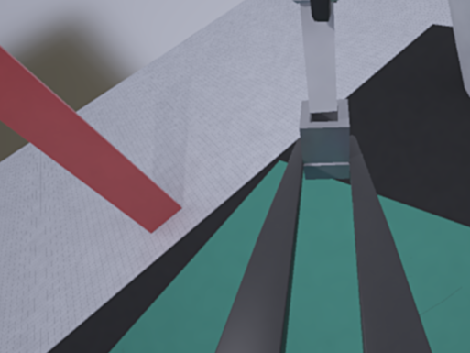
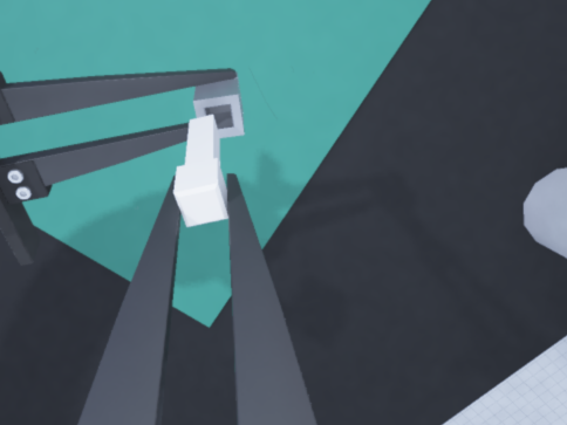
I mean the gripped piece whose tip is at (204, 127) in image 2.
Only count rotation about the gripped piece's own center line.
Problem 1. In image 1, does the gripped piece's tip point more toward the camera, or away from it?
away
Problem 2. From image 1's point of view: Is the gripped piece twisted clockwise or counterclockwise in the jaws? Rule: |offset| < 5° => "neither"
counterclockwise
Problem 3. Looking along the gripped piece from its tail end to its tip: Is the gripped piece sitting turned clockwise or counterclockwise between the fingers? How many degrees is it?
counterclockwise, 14°
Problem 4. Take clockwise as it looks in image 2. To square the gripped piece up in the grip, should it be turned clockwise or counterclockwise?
clockwise
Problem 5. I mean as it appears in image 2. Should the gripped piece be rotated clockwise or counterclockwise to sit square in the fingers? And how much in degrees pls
clockwise, 14°
